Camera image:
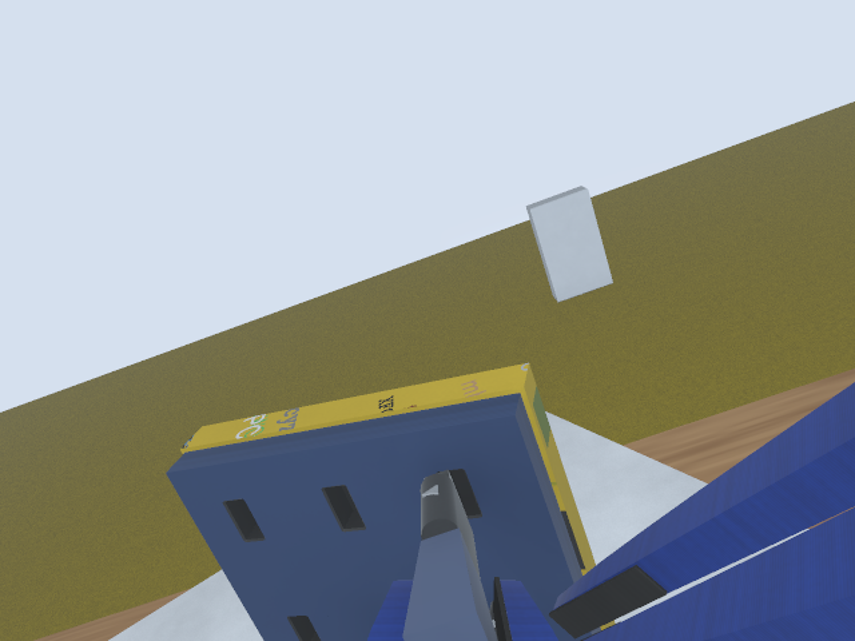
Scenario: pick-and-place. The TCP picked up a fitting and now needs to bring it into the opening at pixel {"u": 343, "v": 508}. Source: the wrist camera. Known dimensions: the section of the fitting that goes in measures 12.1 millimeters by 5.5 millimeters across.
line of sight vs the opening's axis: 47 deg
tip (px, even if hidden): (445,496)
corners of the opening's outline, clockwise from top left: (322,489), (344,486), (364,528), (343,530)
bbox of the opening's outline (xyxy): [322, 486, 364, 530]
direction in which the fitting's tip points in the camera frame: [0.00, -0.22, 0.98]
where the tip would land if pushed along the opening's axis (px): (447,491)
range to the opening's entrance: 15.8 cm
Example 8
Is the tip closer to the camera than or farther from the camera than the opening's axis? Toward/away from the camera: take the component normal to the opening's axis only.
closer
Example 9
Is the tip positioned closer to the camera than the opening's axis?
yes
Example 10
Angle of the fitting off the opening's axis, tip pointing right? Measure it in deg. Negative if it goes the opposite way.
-9
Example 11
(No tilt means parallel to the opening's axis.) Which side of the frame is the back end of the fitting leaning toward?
Right
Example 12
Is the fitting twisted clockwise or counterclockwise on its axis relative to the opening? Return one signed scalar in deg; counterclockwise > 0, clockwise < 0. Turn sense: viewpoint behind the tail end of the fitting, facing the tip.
2
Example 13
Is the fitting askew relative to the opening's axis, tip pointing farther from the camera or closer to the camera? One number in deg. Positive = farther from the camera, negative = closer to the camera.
17
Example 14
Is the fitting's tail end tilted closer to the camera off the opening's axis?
yes
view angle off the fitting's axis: 28 deg
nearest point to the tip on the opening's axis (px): (341,513)
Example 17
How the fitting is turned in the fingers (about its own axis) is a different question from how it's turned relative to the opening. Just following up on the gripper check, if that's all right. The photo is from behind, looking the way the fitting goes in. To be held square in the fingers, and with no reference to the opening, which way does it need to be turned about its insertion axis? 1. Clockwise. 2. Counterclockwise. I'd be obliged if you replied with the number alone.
1
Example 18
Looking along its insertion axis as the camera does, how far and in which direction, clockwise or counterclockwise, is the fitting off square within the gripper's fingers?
It's 21° counterclockwise off square in the fingers.
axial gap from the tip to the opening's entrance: 1.6 mm
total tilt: 20 deg
